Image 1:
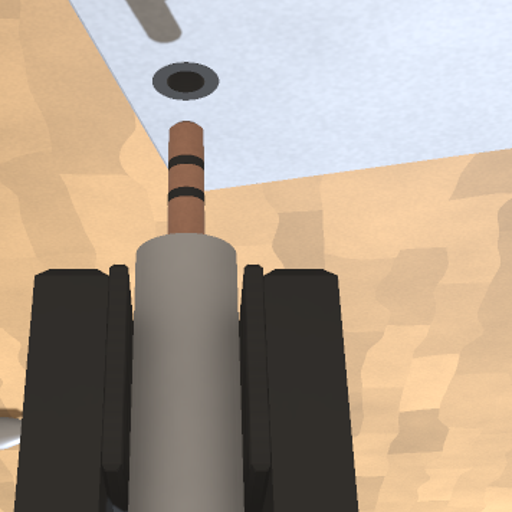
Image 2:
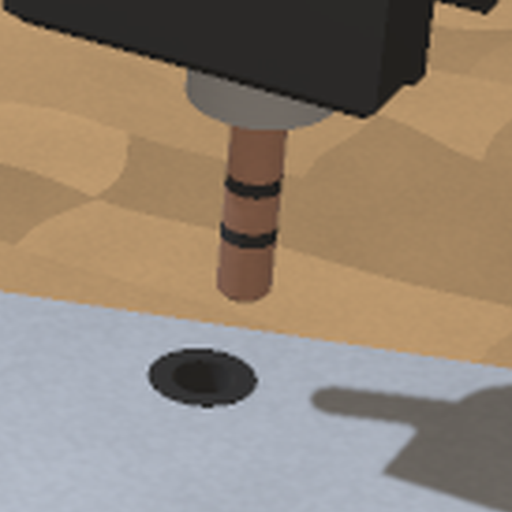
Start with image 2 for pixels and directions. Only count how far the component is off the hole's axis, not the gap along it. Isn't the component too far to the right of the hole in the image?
Yes
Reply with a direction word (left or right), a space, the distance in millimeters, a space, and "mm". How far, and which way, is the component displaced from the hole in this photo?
right 2.1 mm
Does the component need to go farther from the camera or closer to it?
Farther from the camera, by 0.9 mm.
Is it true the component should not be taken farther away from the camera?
No
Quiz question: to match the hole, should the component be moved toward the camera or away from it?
Away from it
